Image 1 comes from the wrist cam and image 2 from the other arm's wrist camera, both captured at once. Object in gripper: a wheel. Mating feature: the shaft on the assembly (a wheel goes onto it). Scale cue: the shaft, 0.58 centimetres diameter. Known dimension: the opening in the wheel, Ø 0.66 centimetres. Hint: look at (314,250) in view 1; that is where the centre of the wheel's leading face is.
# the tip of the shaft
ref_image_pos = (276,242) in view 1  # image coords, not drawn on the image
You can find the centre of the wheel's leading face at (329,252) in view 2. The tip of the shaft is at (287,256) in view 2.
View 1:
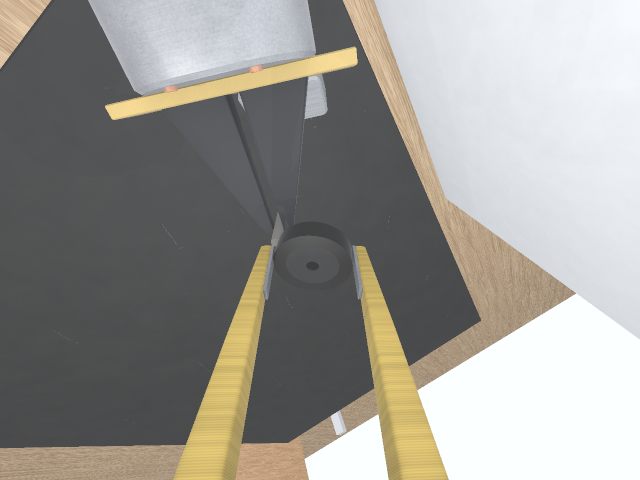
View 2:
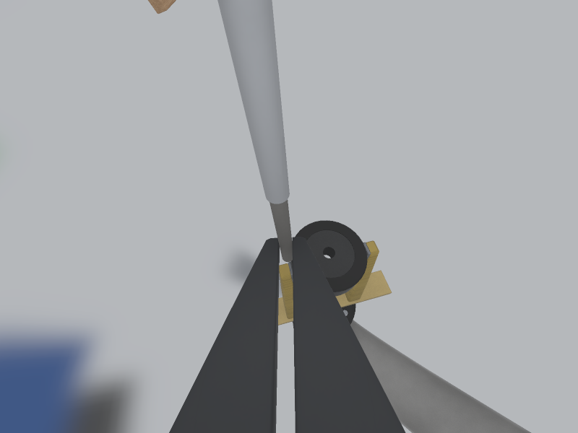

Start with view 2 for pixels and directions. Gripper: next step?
Tilt the wheel's rear end 4 deg right, pivoting on its leading end. Shift the wheel 21 mm left and 6 mm to the near side. Then guide it straight on.
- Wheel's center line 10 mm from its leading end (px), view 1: (312,263)
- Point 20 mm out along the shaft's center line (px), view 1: (270,268)
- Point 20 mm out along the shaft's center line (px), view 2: (290,269)
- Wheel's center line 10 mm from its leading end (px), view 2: (326,259)
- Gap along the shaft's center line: 7 mm
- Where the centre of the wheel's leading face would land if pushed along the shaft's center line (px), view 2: (330,247)
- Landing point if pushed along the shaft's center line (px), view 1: (314,242)
